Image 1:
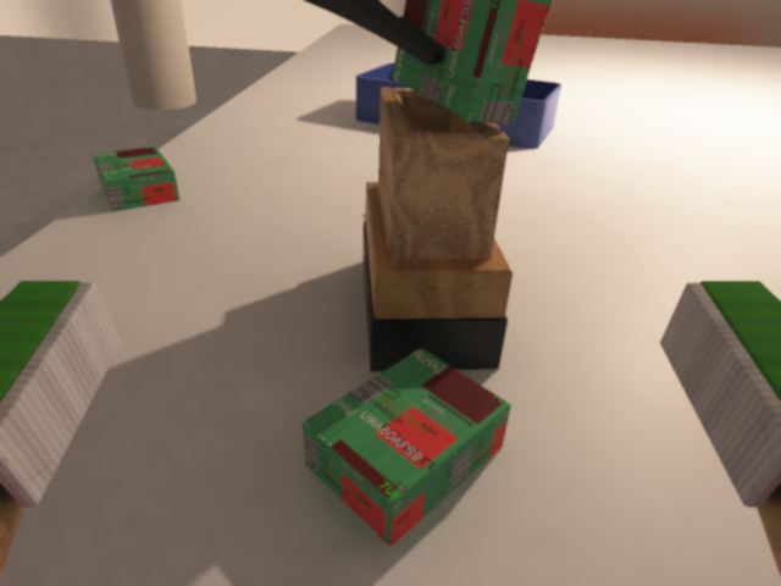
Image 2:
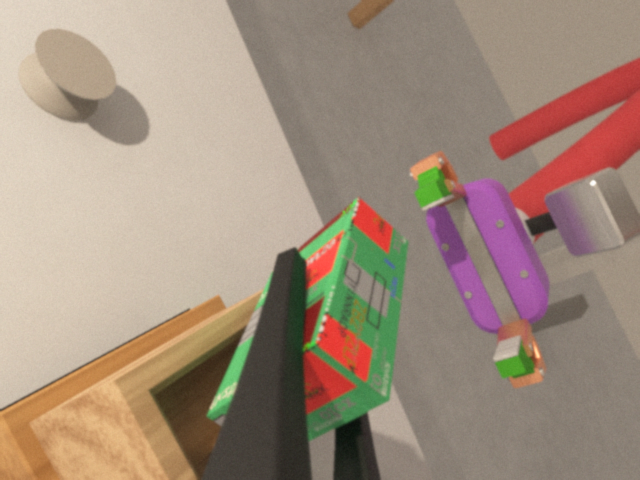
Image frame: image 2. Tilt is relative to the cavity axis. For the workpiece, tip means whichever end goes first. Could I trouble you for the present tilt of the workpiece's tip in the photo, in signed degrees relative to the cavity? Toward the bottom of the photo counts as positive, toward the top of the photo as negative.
+9°

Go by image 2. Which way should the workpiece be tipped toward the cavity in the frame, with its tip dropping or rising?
rising

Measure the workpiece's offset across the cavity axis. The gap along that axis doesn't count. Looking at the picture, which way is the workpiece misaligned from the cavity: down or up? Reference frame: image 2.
Up

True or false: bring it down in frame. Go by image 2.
True

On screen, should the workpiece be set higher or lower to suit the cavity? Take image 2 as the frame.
lower

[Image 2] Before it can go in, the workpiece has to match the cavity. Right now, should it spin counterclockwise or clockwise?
clockwise

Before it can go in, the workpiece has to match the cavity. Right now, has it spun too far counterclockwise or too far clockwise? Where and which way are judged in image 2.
counterclockwise

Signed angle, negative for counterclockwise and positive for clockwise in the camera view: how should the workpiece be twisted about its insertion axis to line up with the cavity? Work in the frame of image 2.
24°

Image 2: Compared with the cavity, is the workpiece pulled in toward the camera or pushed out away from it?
Pushed out

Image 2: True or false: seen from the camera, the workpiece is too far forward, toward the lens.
False

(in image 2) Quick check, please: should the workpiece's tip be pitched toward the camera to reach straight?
Yes

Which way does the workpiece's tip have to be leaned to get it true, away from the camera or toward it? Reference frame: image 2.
Toward

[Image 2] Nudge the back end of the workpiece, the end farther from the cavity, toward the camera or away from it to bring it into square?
Away from it
